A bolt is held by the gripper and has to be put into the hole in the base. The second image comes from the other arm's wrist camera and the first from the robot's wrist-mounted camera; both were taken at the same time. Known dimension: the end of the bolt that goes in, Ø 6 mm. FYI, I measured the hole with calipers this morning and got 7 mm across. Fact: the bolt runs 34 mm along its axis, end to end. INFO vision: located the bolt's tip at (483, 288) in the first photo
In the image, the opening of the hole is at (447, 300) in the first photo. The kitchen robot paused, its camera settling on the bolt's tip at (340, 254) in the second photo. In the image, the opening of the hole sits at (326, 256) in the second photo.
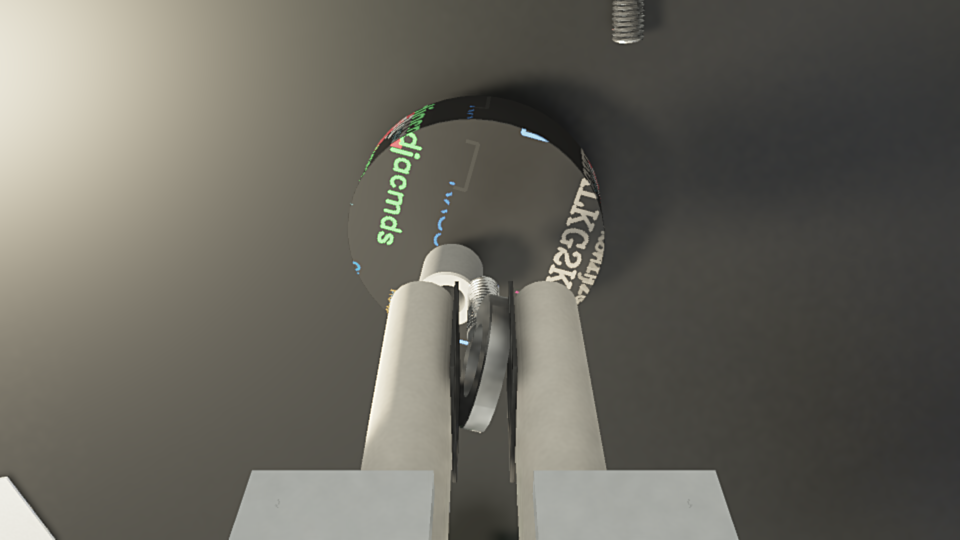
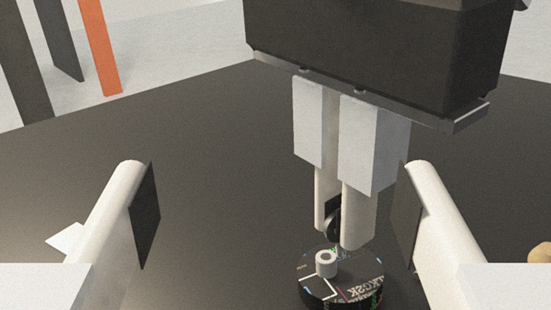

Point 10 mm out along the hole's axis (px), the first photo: (442, 329)
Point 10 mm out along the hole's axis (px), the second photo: (325, 243)
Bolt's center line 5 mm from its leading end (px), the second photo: (340, 248)
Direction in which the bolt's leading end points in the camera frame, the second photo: [0.05, 0.85, 0.52]
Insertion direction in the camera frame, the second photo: [0.08, 0.88, 0.47]
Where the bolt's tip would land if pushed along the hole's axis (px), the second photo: (340, 258)
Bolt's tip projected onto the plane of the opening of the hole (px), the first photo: (484, 280)

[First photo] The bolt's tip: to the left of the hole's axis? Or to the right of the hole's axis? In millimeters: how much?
6.4 mm right

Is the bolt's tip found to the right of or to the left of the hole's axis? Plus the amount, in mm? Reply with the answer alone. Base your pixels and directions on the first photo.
6.4 mm right

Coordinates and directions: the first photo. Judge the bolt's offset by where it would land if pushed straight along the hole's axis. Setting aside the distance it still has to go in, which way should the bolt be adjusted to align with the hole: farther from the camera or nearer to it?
Farther

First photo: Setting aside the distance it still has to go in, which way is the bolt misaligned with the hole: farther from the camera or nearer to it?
Nearer
